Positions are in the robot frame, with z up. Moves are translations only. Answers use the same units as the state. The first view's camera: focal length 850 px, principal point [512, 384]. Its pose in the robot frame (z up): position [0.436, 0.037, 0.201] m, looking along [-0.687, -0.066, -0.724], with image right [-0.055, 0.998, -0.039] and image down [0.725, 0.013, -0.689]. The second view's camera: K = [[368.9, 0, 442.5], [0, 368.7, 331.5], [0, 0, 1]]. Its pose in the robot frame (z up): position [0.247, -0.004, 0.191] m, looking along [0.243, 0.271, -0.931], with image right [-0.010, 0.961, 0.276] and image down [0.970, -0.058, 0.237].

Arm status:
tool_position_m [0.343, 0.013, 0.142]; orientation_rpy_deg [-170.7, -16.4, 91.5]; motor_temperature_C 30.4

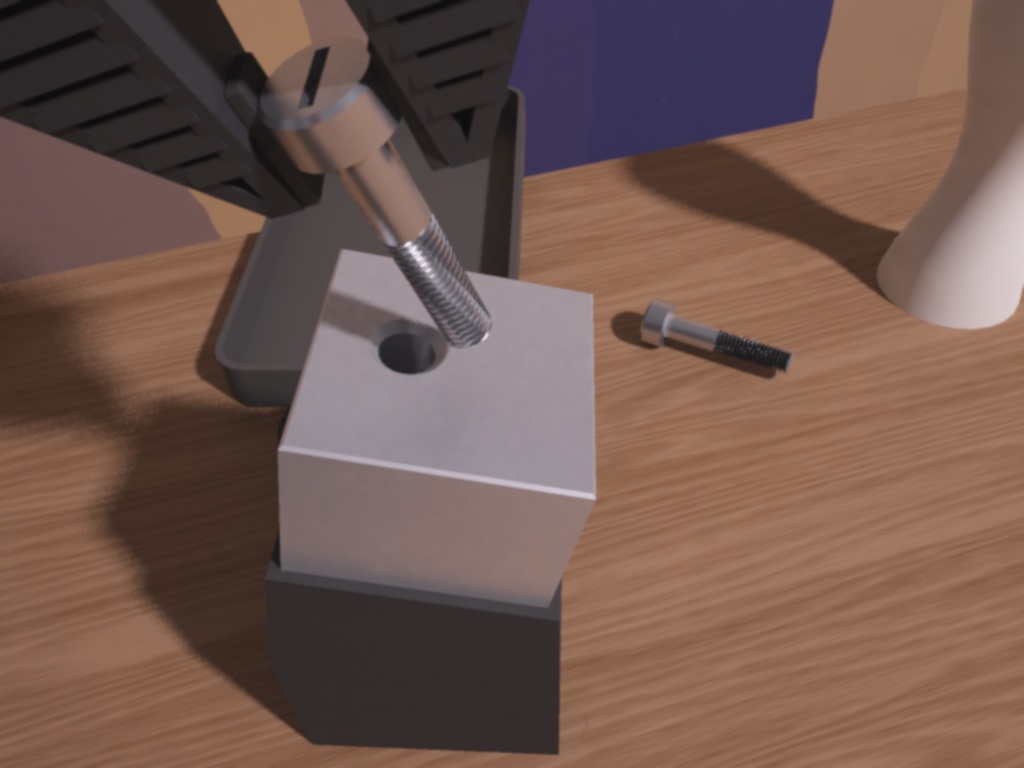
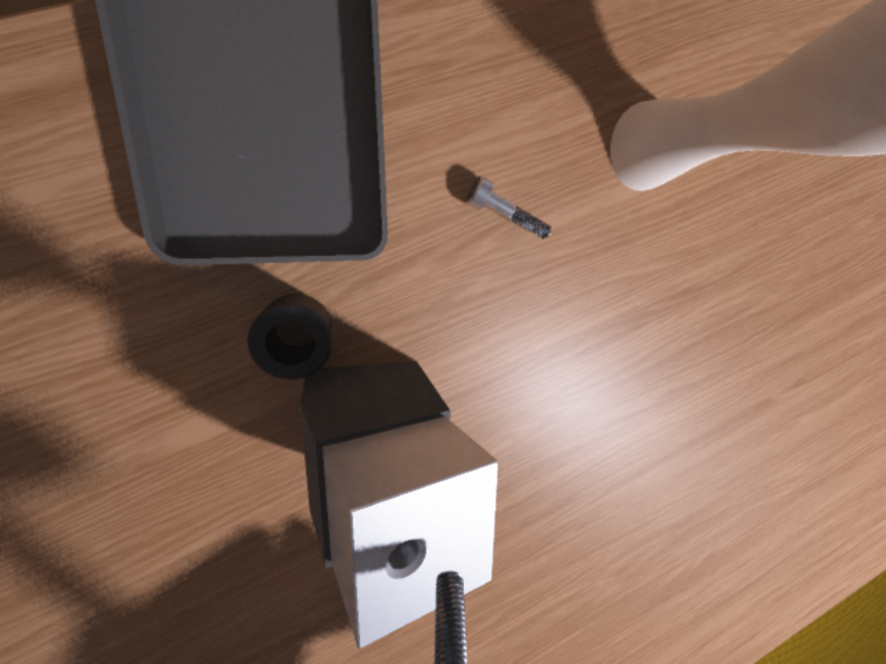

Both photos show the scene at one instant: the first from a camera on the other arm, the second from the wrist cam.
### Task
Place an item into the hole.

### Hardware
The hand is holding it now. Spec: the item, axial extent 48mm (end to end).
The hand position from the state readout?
[0.343, 0.013, 0.142]

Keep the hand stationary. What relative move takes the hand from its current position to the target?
[0.000, 0.000, 0.000]
